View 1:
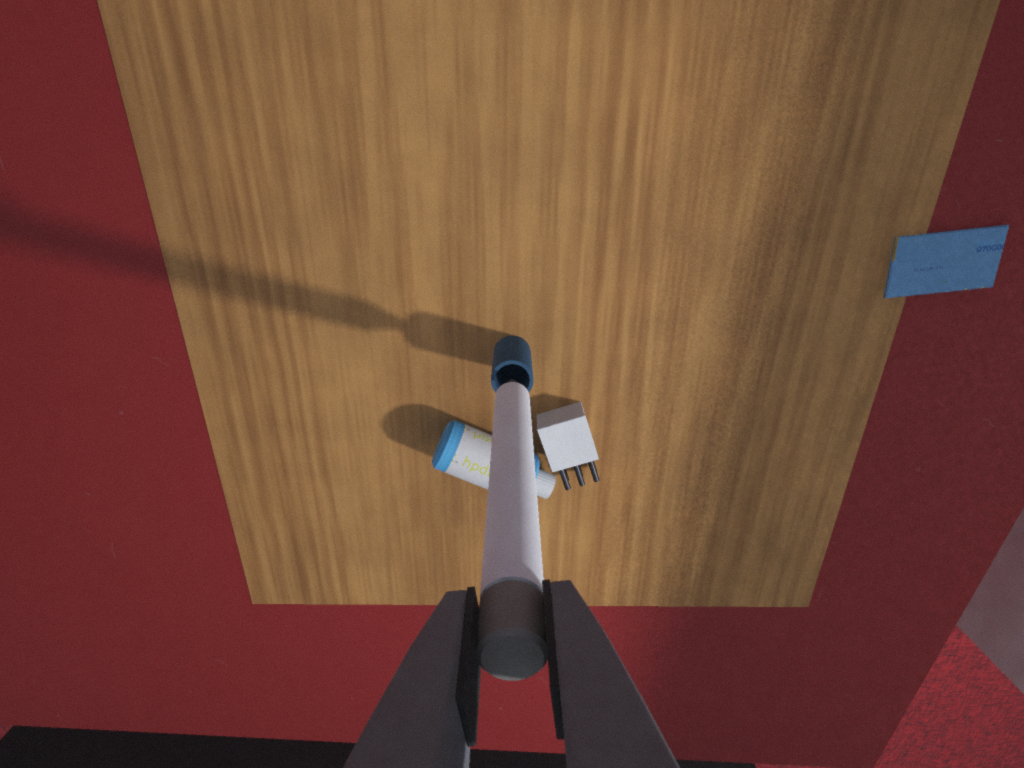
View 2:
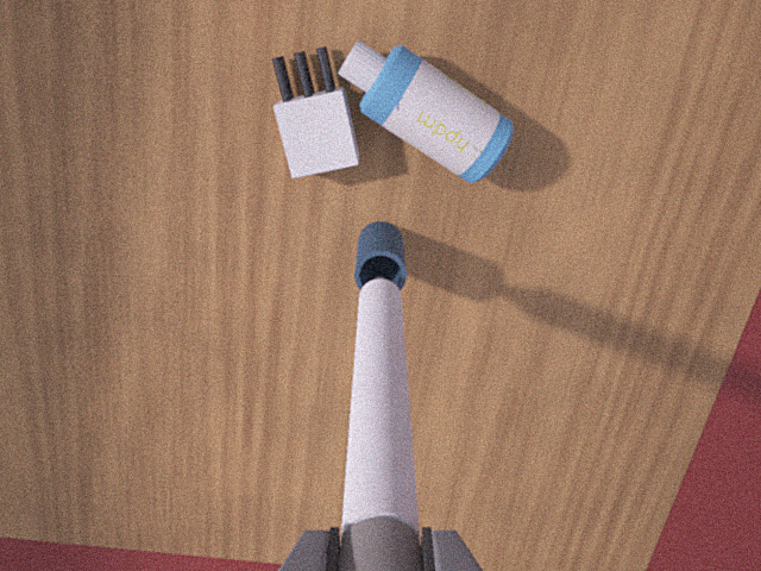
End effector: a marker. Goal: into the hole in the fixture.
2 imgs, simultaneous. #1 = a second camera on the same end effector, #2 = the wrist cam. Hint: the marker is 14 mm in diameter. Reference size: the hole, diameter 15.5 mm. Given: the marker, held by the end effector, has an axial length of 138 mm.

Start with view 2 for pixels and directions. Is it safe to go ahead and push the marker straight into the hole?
Yes. It's lined up and straight, so guide it straight in.

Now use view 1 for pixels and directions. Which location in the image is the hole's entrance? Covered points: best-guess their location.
(512, 380)

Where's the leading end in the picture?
(512, 379)

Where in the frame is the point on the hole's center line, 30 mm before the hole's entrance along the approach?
(512, 410)

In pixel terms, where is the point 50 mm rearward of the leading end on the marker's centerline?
(512, 434)

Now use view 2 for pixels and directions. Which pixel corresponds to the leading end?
(380, 276)

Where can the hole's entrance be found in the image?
(380, 275)

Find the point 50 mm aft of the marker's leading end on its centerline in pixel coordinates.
(380, 342)

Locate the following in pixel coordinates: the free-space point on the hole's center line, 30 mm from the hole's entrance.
(380, 310)

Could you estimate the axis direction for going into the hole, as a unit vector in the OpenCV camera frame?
[0.00, -0.39, 0.92]

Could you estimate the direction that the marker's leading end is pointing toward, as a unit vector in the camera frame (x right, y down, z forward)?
[0.00, -0.39, 0.92]

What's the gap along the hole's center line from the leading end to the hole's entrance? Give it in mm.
0.2 mm

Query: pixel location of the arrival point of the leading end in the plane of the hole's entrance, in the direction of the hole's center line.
(380, 276)

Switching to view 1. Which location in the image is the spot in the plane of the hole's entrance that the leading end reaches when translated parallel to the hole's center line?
(512, 379)
